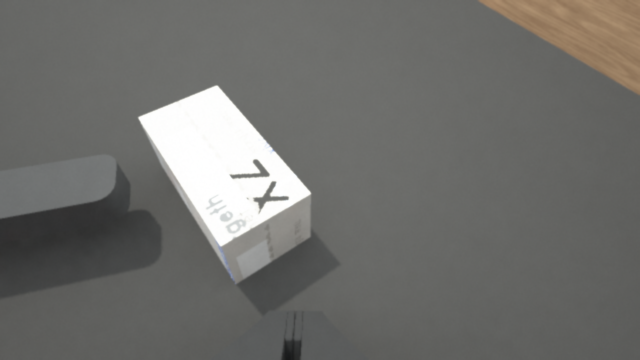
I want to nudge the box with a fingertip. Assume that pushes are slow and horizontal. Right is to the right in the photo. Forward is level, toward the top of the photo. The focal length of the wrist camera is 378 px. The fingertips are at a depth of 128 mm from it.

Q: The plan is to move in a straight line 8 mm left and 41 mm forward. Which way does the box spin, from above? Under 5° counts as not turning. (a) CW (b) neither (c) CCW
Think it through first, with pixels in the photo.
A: The push goes from (295, 328) to (280, 224).
In the photo, it goes mostly up.
The center of mass is at (225, 178). Projected to the push's height, it's at (228, 188).
The push's line passes right of the center of mass.
Pushing up, right of the center of mass, turns it counterclockwise.
Answer: c

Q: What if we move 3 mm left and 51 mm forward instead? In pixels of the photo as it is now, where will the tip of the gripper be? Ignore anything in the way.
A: (292, 203)

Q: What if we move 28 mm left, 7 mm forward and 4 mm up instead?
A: (214, 302)

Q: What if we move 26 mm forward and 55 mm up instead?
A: (293, 166)

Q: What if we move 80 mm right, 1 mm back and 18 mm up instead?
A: (558, 317)

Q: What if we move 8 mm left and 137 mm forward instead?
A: (291, 73)
